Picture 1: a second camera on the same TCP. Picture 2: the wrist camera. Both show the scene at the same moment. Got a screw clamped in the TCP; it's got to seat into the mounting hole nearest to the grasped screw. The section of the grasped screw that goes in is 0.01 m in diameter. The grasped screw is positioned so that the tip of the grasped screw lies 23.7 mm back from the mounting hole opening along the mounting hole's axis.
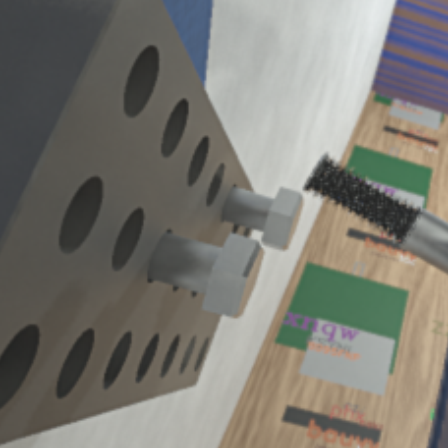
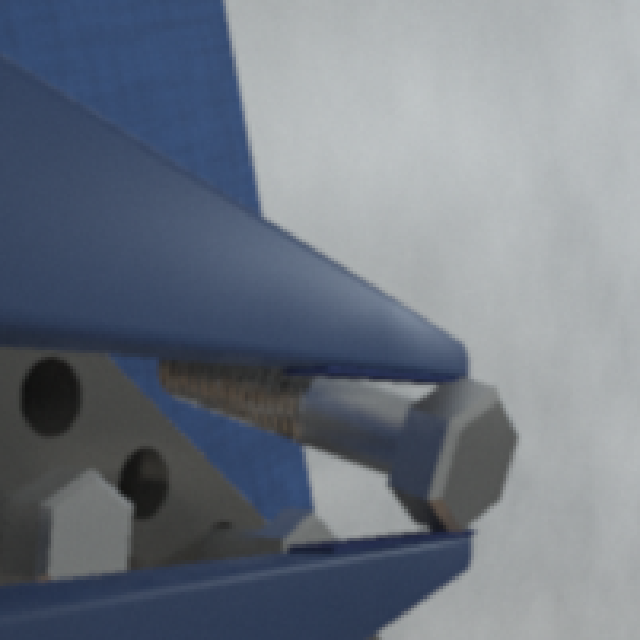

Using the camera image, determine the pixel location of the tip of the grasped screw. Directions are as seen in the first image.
[314, 171]
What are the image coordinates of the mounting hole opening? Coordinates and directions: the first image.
[198, 161]
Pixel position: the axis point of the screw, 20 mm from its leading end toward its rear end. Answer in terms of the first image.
[396, 218]
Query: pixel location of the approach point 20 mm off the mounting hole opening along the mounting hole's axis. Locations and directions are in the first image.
[291, 188]
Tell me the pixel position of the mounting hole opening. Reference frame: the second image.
[51, 397]
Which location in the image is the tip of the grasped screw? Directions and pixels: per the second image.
[184, 360]
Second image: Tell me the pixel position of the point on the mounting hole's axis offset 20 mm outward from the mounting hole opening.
[166, 404]
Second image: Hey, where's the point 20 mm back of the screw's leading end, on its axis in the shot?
[302, 402]
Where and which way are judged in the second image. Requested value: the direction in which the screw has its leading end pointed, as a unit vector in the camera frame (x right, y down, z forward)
[-0.85, -0.29, 0.44]
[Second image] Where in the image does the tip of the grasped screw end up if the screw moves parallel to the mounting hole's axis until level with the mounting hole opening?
[45, 354]
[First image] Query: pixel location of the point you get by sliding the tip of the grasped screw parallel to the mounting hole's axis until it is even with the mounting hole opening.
[202, 137]
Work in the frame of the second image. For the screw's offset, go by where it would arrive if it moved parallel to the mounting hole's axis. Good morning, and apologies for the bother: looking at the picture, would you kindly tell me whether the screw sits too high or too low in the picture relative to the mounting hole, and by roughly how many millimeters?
Too high, by 5.9 mm
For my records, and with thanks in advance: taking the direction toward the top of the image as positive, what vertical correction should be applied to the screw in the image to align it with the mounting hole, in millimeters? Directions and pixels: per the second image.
-5.9 mm
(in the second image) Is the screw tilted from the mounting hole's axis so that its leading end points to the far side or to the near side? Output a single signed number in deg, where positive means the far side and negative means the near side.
4.0
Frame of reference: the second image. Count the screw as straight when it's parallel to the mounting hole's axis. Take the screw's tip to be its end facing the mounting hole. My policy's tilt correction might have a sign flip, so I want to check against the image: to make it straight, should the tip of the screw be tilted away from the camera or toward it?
The tip should be tilted toward the camera.
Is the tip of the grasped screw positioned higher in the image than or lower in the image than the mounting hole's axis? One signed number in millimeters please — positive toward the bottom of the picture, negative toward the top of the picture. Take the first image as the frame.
-4.9
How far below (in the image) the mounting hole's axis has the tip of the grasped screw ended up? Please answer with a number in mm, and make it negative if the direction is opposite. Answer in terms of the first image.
-4.9
